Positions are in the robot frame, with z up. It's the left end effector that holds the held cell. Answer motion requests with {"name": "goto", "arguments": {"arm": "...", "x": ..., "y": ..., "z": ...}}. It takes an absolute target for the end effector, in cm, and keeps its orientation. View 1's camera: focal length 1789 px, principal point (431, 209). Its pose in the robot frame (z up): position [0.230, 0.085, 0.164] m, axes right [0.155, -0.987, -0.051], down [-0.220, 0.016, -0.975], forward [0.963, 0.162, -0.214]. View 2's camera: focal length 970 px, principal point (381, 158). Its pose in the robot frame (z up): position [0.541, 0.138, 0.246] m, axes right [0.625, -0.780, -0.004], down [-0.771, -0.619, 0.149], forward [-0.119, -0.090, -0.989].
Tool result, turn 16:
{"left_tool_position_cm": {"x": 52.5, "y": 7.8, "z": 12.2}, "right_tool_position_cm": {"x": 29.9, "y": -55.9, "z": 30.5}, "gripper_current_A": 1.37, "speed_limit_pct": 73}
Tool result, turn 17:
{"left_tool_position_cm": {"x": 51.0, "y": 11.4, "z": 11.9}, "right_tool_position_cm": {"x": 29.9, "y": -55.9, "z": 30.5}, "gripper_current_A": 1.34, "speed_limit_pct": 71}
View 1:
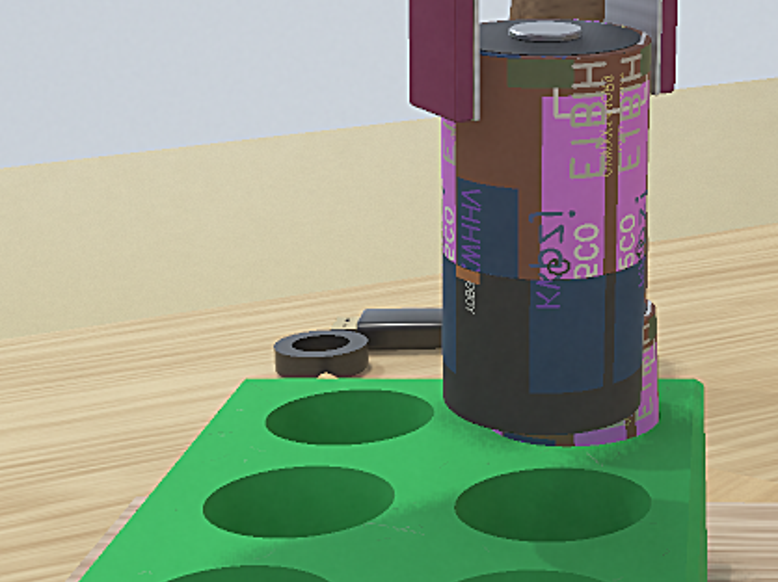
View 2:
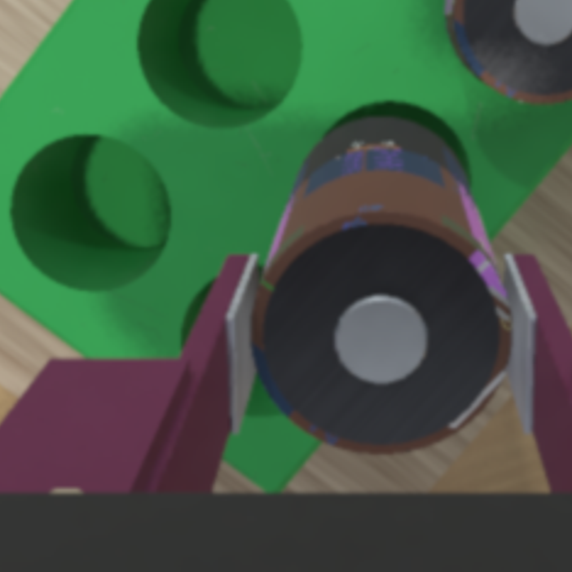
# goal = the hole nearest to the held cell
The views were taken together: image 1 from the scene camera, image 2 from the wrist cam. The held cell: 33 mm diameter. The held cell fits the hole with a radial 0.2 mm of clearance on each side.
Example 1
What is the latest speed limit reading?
71%
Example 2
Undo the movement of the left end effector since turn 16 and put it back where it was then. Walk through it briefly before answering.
Now at {"x": 51.0, "y": 11.4, "z": 11.9}
Move by {"x": 1.5, "y": -3.6, "z": 0.3}
x: 51.0 + 1.5 = 52.5
y: 11.4 - 3.6 = 7.8
z: 11.9 + 0.3 = 12.2
Answer: {"name": "goto", "arguments": {"arm": "left", "x": 52.5, "y": 7.8, "z": 12.2}}
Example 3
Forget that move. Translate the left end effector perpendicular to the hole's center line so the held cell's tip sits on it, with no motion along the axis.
{"name": "goto", "arguments": {"arm": "left", "x": 51.2, "y": 11.3, "z": 11.9}}
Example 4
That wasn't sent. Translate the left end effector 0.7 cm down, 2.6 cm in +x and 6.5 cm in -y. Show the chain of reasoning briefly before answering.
Now at {"x": 51.0, "y": 11.4, "z": 11.9}
Move by {"x": 2.6, "y": -6.5, "z": -0.7}
x: 51.0 + 2.6 = 53.6
y: 11.4 - 6.5 = 4.9
z: 11.9 - 0.7 = 11.2
Answer: {"name": "goto", "arguments": {"arm": "left", "x": 53.6, "y": 4.9, "z": 11.2}}
